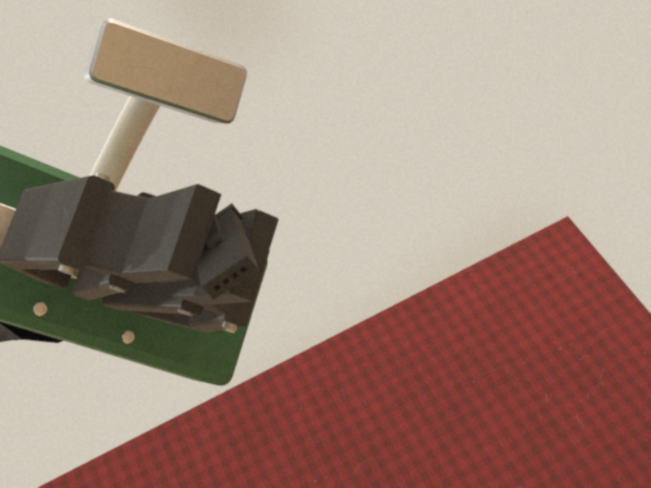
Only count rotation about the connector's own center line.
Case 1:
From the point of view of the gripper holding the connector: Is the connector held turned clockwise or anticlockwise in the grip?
Anticlockwise
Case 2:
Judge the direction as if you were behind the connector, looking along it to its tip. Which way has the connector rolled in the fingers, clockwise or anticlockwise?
Anticlockwise
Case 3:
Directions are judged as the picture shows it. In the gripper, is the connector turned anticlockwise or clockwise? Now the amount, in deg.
Clockwise, 27°
